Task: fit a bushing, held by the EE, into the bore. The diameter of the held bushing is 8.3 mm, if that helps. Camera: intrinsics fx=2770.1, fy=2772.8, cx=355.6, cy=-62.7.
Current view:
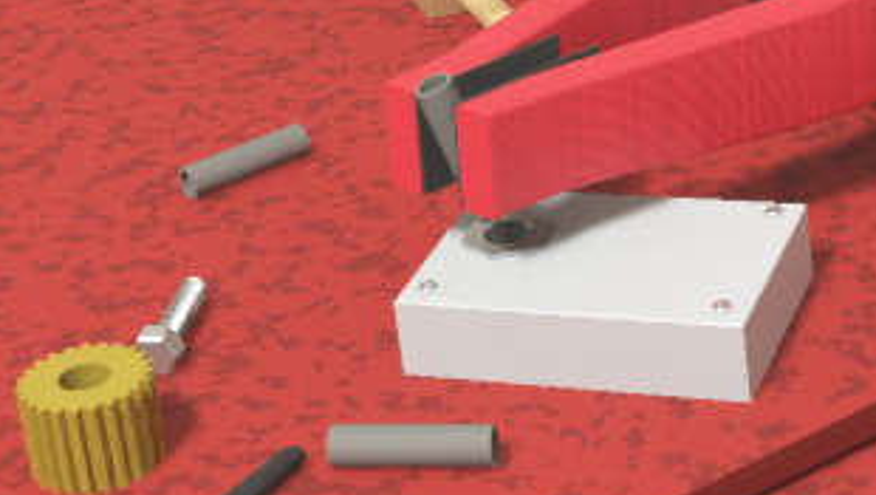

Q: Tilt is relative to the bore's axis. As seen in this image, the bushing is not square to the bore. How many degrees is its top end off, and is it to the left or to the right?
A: 16.3 degrees, to the left
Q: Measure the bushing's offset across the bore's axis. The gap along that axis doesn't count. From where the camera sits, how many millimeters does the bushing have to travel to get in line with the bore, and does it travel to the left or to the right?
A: 2.3 mm, to the right
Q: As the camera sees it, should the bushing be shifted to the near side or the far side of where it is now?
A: the far side
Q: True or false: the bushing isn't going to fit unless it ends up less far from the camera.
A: False
